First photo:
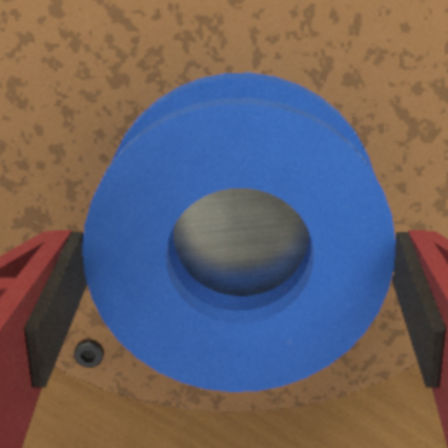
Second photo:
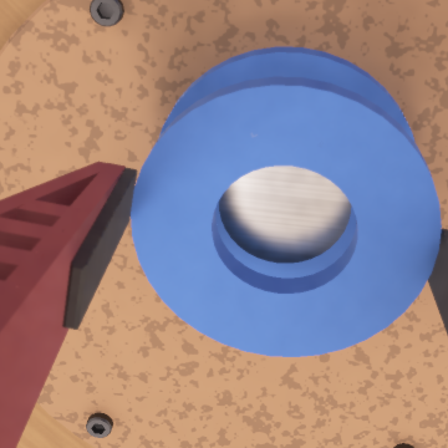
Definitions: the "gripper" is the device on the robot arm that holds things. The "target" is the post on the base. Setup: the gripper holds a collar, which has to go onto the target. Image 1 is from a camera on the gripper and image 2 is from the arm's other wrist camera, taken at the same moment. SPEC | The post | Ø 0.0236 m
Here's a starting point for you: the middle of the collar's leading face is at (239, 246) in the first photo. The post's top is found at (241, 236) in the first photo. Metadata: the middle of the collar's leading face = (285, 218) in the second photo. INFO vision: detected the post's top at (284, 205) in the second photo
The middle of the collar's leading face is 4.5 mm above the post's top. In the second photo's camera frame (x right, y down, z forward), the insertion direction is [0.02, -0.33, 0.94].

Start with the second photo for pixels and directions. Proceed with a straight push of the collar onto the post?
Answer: Yes. It's lined up and straight, so guide it straight on.
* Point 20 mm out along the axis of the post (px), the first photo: (241, 290)
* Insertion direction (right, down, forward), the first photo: [-0.02, -0.38, 0.92]
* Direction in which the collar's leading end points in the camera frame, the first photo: [-0.04, -0.35, 0.93]
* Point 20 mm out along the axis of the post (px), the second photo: (281, 267)
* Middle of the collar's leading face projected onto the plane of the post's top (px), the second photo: (286, 206)
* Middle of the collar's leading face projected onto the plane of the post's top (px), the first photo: (239, 236)
